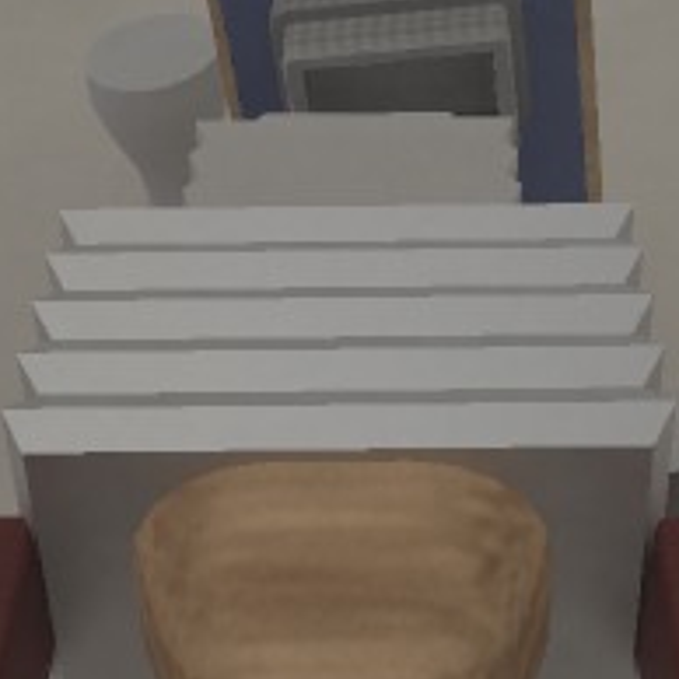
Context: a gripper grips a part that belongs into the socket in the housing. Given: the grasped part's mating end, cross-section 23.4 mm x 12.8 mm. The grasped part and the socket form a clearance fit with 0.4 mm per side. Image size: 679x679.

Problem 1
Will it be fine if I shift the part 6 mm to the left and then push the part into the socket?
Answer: Not yet. That move goes the wrong way. Twist the part 6° anticlockwise, as seen from its tail end. Move the part 6 mm to the right. Then guide it straight in.

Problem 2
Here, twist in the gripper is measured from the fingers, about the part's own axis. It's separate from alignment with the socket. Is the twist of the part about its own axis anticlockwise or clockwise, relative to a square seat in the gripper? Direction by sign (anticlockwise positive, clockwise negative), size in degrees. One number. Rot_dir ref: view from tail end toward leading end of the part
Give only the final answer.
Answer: +1

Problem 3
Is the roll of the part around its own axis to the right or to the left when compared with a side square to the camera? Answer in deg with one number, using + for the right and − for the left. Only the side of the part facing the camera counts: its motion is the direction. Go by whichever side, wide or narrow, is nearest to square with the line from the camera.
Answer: -3

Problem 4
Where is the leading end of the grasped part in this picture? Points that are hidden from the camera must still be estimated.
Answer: (357, 154)

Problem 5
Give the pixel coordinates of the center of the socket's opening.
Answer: (402, 107)

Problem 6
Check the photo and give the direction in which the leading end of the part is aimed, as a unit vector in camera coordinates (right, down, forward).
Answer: [-0.01, -0.50, 0.87]

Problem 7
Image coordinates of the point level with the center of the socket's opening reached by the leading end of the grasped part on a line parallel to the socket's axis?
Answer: (358, 107)

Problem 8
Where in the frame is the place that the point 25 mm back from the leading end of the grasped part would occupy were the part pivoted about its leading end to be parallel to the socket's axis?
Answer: (354, 294)
